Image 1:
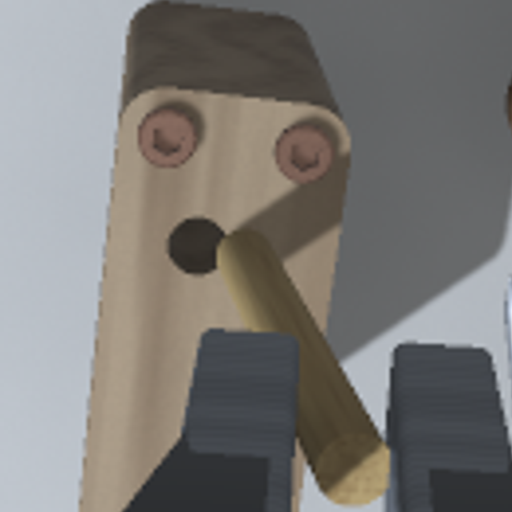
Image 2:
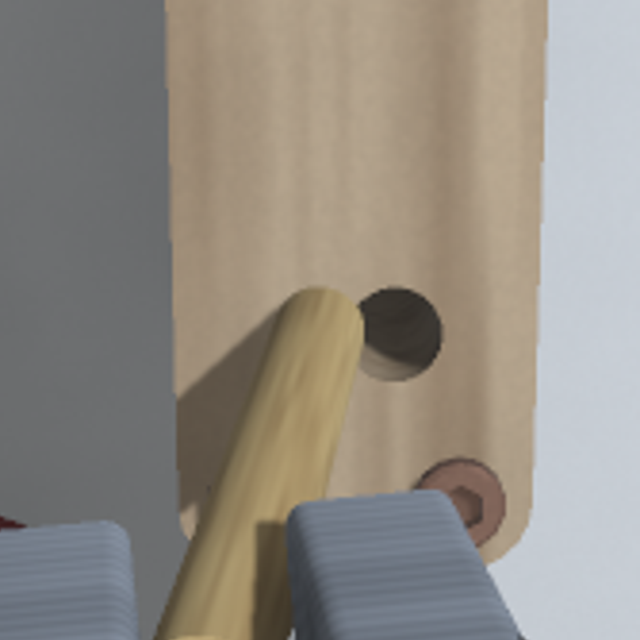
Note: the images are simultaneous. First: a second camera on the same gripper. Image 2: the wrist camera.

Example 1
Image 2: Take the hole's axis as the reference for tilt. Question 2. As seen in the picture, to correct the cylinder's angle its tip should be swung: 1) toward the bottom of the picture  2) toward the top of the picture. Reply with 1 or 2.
1
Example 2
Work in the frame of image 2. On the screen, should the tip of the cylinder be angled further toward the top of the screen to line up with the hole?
No
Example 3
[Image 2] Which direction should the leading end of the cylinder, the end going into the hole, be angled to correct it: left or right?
left
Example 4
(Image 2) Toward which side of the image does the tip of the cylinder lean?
Right
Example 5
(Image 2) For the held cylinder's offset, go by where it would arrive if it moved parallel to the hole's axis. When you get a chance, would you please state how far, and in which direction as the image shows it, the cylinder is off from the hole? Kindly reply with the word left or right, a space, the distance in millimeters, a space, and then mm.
left 6 mm
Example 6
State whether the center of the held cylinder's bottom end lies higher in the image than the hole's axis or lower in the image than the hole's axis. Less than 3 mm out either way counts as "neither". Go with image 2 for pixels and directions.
neither
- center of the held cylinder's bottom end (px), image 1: (244,256)
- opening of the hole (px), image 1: (197,246)
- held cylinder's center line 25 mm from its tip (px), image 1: (278,321)
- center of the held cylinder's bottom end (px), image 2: (319,331)
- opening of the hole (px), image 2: (394,335)
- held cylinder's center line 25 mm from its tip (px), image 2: (285,437)
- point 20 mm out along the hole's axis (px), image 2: (406,409)
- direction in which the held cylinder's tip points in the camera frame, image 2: [0.15, -0.39, 0.91]
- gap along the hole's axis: 0 mm
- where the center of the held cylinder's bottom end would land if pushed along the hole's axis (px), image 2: (319,330)
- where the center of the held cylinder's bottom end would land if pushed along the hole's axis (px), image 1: (244,255)
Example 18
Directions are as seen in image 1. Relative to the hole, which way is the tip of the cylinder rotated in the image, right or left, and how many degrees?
Left, 5.6 degrees
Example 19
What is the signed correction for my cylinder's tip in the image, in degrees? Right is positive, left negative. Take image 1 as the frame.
5.6°
